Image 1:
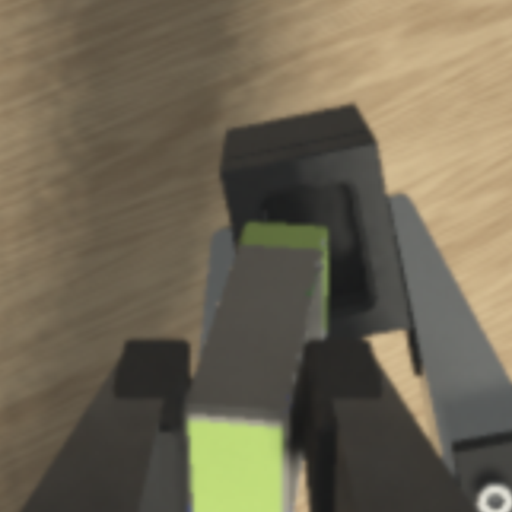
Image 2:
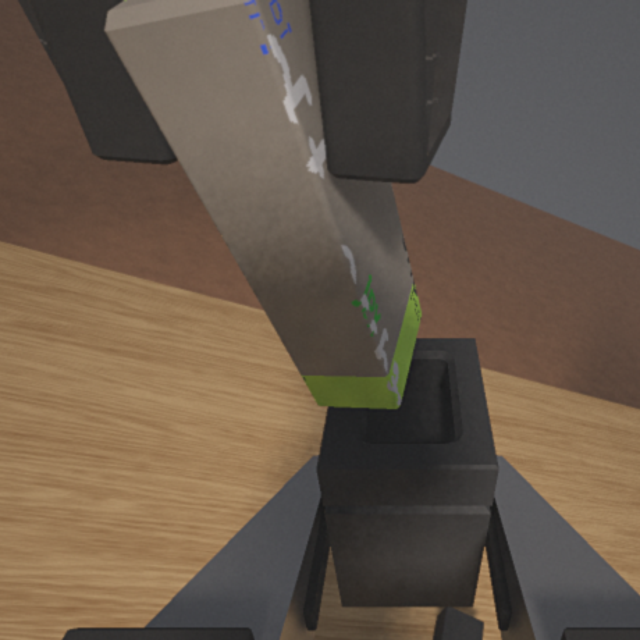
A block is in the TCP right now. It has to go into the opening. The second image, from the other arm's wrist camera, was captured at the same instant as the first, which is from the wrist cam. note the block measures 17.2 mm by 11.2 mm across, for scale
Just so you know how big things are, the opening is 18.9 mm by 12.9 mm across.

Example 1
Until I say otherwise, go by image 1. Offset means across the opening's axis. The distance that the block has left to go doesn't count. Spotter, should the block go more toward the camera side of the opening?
Yes

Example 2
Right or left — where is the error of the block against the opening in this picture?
Left

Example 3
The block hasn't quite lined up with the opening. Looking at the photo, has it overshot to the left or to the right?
It has overshot to the left.

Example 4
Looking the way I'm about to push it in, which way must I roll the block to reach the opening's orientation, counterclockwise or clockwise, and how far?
Counterclockwise, 12°.

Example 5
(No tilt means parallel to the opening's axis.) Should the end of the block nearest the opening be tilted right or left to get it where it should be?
left

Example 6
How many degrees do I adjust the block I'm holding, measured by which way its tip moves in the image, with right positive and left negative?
-10°

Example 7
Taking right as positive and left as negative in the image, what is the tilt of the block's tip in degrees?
10°

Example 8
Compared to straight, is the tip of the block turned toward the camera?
Yes
